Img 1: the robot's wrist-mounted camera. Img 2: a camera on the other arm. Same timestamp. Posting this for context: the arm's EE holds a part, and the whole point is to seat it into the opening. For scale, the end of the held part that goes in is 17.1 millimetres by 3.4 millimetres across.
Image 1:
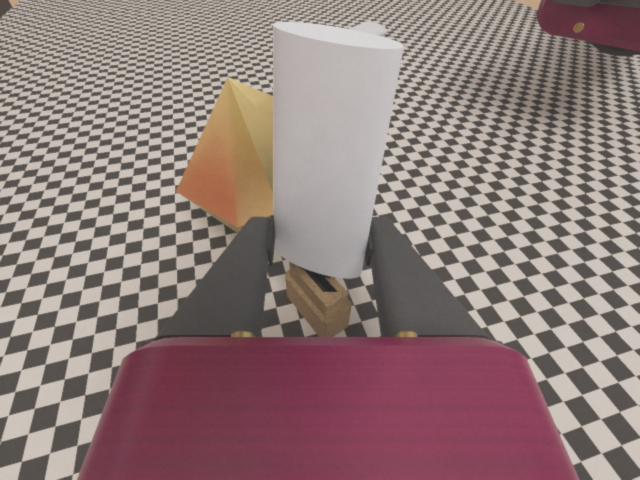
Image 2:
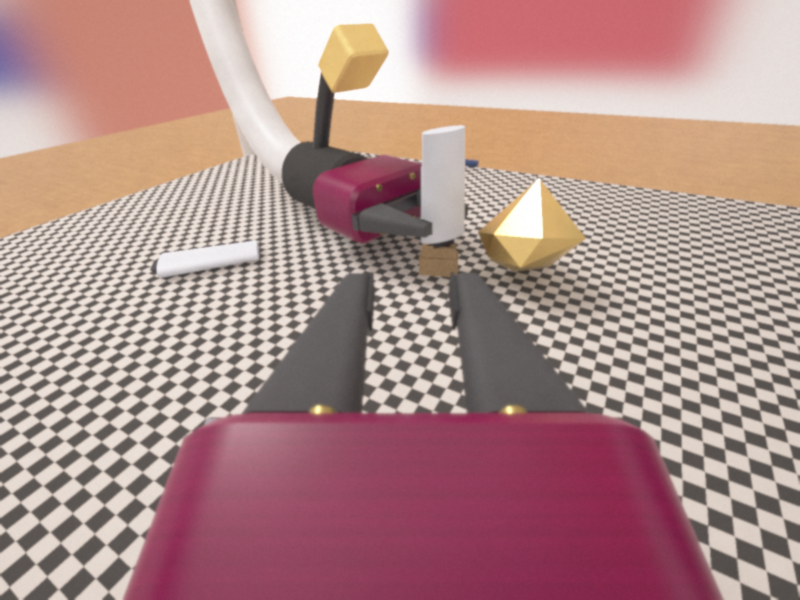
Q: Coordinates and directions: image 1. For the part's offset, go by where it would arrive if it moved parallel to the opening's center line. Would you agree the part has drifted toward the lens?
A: No
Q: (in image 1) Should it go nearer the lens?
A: Yes
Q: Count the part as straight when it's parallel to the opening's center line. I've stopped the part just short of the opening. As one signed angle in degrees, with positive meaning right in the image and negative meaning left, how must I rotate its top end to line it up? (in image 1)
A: -3°
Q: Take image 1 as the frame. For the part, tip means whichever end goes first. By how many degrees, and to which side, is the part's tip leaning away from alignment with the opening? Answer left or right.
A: 3 degrees, left
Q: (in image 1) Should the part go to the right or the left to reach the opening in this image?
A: The right
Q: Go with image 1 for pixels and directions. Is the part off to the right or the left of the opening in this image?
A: The left
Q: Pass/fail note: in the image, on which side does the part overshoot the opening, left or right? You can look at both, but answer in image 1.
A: Left
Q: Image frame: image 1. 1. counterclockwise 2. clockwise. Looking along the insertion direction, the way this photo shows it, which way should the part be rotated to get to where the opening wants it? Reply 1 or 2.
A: 2
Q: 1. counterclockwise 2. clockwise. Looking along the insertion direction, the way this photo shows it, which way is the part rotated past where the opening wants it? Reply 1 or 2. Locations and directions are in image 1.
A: 1
